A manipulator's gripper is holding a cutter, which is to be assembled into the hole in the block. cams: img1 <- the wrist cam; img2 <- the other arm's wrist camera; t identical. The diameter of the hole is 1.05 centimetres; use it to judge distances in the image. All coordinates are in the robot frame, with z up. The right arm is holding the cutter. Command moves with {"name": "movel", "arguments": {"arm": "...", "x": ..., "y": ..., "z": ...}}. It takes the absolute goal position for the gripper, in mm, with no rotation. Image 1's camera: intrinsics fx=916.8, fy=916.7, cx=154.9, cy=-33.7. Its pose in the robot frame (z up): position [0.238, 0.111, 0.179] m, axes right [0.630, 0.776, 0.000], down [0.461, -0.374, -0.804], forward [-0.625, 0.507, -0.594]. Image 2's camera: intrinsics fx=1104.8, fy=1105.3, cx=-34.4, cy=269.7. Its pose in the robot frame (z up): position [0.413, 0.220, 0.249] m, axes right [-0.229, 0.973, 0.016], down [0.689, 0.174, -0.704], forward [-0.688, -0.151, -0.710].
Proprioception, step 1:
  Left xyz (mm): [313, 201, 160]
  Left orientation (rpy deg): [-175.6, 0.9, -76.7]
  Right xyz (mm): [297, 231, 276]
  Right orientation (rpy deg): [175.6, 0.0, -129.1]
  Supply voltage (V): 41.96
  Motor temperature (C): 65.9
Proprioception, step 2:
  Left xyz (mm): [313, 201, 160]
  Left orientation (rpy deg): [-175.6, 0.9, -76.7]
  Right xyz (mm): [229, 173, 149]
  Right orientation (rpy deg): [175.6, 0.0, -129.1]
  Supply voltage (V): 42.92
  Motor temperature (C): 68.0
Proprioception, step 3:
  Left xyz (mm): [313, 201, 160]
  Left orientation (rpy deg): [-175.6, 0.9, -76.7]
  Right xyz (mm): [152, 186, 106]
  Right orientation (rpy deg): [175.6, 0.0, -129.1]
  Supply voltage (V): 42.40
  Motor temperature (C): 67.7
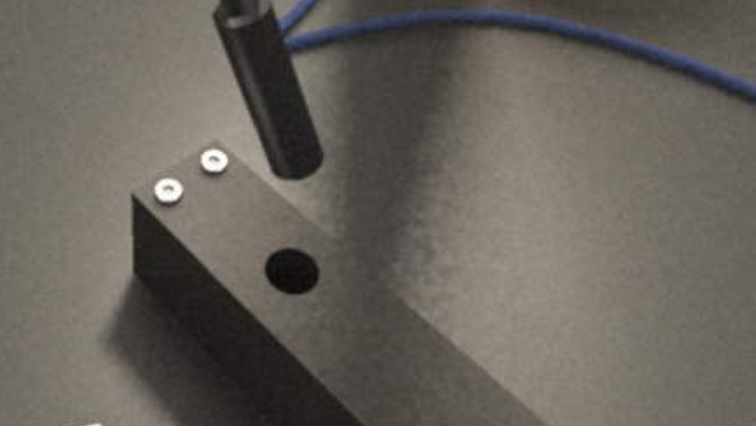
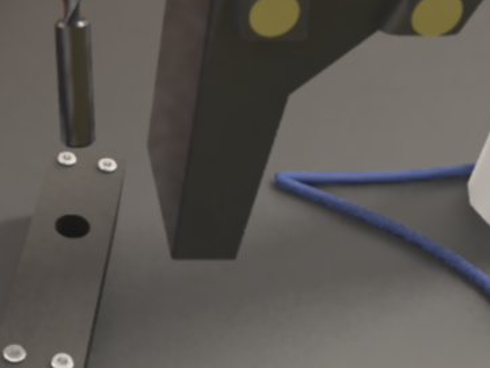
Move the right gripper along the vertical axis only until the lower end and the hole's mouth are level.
{"name": "movel", "arguments": {"arm": "right", "x": 152, "y": 186, "z": 76}}

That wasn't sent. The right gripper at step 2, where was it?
[229, 173, 149]

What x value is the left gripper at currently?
313 mm
